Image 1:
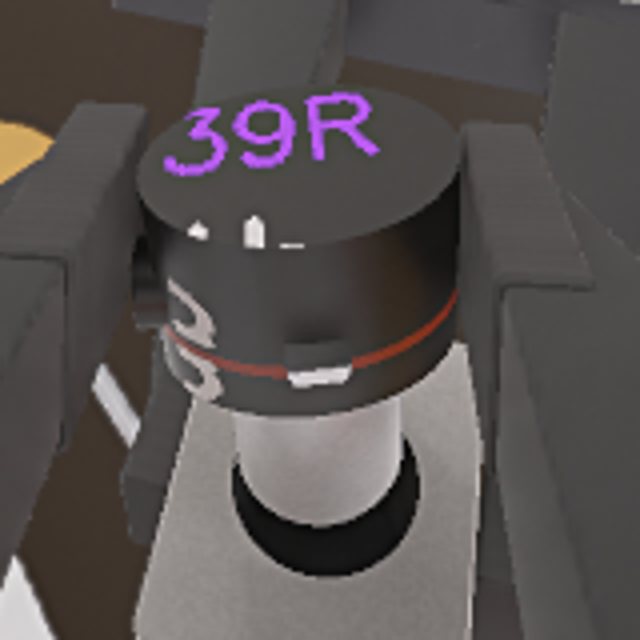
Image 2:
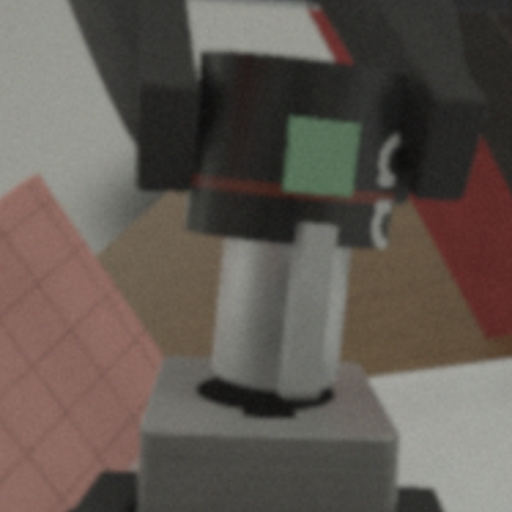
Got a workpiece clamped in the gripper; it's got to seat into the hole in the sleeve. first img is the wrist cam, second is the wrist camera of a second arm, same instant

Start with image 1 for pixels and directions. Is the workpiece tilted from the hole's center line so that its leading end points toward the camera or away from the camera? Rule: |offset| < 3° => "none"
none
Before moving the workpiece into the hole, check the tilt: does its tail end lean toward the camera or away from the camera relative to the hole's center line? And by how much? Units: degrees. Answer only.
away, 1°
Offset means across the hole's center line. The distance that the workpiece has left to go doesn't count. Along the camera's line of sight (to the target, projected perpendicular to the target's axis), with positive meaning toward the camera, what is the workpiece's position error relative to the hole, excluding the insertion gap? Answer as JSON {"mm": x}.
{"mm": -1.9}
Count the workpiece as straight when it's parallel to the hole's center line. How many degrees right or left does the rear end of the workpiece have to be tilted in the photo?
3° right.
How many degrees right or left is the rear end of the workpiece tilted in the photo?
3° left.
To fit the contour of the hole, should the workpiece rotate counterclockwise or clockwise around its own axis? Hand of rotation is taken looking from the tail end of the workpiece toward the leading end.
clockwise
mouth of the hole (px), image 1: (325, 478)
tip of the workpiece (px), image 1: (320, 446)
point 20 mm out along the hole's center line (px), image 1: (329, 365)
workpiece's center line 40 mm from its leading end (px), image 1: (301, 190)
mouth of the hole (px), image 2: (265, 390)
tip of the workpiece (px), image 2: (273, 374)
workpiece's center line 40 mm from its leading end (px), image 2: (303, 94)
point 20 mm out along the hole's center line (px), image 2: (271, 255)
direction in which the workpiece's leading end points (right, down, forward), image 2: [-0.10, 0.99, 0.11]
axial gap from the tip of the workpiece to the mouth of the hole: 0.29 cm
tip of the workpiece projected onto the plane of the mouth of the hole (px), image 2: (272, 394)
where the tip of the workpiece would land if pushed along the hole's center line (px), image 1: (319, 461)
